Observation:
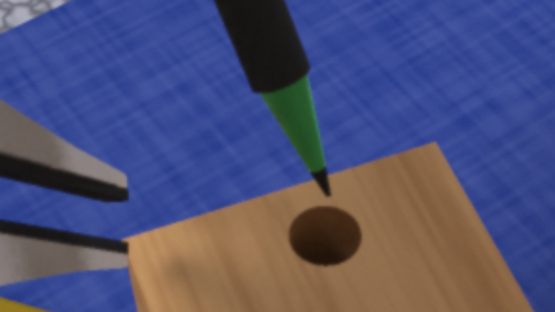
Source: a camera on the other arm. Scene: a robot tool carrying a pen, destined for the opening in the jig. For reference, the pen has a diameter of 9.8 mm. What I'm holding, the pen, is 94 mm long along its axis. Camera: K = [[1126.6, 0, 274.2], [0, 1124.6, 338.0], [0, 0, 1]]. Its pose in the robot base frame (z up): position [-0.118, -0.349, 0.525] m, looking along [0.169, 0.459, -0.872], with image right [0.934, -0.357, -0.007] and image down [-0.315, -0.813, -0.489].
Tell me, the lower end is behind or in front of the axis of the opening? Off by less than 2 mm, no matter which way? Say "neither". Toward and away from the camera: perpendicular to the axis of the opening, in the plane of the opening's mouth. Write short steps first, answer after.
Lower end at (328, 195), opening at (325, 235)
Gap along the axis ≈ 12.1 mm
Pushed straight in, it lands at (326, 237)
Its miss has a component of 1.6 px toward the viewer
Scale that way ≈ 4.75 px/mm
Offset = 1.6 / 4.75 = 0.3 mm
So: neither
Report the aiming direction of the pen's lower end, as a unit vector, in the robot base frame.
[0.19, -0.51, -0.84]
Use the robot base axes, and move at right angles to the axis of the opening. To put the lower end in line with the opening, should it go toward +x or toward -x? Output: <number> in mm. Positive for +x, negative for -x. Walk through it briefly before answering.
Move to the right ≈ -0.2 mm, along [0.91, -0.42, 0.00]
Move away from the viewer ≈ 0.3 mm, along [0.42, 0.91, 0.00]
x: -0.2 × 0.91 + 0.3 × 0.42 = -0.1 mm
So: -0.1
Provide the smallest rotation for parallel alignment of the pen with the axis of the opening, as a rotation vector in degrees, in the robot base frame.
[31, 11, 0]
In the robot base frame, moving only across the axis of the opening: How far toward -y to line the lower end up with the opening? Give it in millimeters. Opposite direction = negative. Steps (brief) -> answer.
Move to the right ≈ -0.2 mm, along [0.91, -0.42, 0.00]
Move away from the viewer ≈ 0.3 mm, along [0.42, 0.91, 0.00]
y: -0.2 × -0.42 + 0.3 × 0.91 = 0.4 mm
So: -0.4
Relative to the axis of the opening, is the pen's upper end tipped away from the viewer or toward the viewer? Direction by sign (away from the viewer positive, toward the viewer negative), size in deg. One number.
25
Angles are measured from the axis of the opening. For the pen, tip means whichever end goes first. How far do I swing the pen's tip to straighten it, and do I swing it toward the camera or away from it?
25°, away from the camera
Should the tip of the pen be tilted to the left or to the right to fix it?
The tip should be tilted to the left.
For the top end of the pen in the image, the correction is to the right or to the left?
right
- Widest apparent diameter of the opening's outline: 73 px
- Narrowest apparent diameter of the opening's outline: 60 px
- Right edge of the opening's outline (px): (361, 237)
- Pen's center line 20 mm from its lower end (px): (284, 87)
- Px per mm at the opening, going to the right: 5.8
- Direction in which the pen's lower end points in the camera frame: [0.36, 0.77, 0.53]
